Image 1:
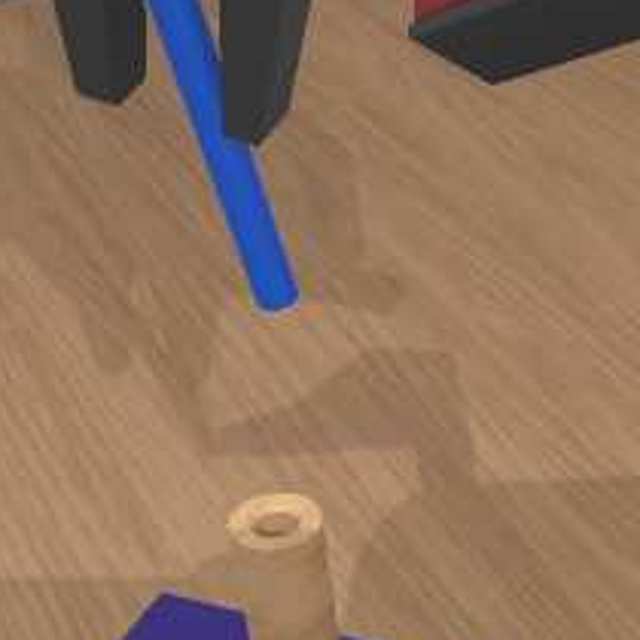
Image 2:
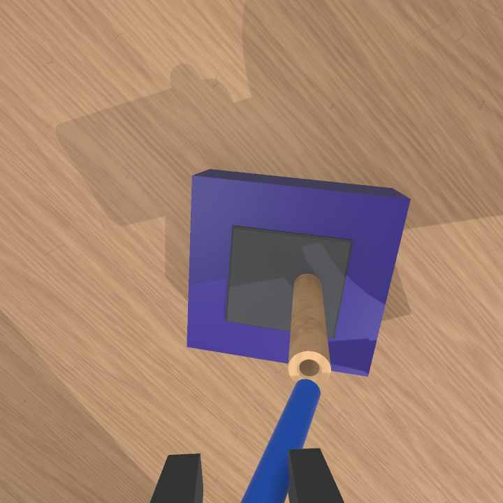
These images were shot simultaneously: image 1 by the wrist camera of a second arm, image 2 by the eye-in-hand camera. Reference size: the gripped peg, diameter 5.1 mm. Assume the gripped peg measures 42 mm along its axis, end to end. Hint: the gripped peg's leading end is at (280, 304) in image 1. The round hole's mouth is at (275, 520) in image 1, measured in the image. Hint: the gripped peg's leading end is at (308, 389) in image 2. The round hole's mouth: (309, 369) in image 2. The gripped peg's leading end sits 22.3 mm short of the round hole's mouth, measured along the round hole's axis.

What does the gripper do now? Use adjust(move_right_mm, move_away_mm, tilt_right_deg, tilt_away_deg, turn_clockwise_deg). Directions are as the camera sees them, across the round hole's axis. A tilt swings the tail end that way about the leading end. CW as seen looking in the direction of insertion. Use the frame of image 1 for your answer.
adjust(-4.4, -11.3, 11, -10, 0)
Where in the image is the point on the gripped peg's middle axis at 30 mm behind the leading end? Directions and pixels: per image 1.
(184, 32)
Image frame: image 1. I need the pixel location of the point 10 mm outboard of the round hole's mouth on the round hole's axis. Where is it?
(263, 451)
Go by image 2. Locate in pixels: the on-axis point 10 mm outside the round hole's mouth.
(309, 395)
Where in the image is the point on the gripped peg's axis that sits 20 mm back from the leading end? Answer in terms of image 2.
(275, 469)
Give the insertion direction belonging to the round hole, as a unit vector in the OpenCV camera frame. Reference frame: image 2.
[0.15, -0.31, 0.94]
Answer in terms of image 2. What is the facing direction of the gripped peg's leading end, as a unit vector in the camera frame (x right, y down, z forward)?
[0.38, -0.23, 0.89]
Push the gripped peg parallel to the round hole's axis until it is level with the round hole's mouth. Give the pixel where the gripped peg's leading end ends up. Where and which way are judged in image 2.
(307, 329)
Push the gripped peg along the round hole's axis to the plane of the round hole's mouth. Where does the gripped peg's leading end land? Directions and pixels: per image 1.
(302, 463)
